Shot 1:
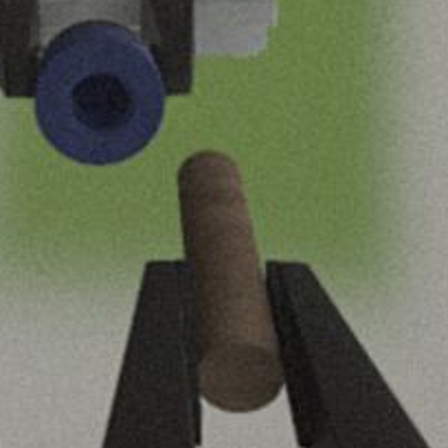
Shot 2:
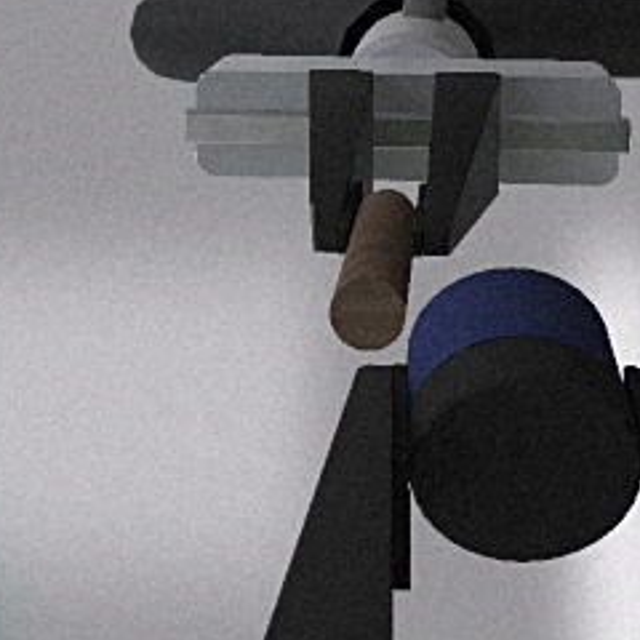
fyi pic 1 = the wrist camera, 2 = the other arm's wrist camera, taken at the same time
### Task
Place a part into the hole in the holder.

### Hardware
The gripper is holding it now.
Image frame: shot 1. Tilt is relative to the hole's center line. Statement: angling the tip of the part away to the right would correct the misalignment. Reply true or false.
false

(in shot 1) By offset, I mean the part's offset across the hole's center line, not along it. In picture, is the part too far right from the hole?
Yes

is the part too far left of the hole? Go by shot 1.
no

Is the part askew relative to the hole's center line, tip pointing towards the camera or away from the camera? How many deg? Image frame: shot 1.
Towards, 11°

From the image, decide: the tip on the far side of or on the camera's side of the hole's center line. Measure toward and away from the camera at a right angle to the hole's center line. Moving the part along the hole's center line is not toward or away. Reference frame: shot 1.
Far side

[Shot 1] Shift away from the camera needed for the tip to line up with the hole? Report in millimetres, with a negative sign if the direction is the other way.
-14.0

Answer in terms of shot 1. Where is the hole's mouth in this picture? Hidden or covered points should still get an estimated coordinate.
(99, 103)

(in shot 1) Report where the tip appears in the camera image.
(208, 178)

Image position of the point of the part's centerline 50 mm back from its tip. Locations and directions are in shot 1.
(238, 366)

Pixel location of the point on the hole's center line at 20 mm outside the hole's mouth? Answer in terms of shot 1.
(102, 130)

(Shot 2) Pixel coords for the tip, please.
(367, 314)

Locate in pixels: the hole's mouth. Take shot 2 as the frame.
(508, 353)

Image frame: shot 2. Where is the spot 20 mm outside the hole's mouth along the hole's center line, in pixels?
(496, 275)

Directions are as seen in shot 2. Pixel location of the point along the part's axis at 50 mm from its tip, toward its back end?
(386, 221)

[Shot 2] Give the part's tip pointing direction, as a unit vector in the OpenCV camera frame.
[-0.08, 0.14, -0.99]

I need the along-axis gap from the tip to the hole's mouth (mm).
22.5 mm

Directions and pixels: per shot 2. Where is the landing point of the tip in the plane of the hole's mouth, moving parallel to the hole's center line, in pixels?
(363, 405)

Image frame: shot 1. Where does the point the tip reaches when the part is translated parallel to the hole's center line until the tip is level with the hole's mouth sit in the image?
(194, 142)
